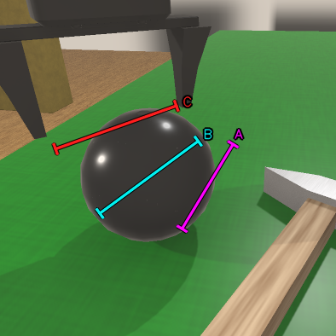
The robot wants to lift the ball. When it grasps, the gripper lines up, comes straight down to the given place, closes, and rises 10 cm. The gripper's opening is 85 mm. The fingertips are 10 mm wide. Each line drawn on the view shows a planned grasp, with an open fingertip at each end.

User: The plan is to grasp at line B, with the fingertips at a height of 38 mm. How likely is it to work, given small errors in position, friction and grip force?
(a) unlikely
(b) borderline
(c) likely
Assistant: c
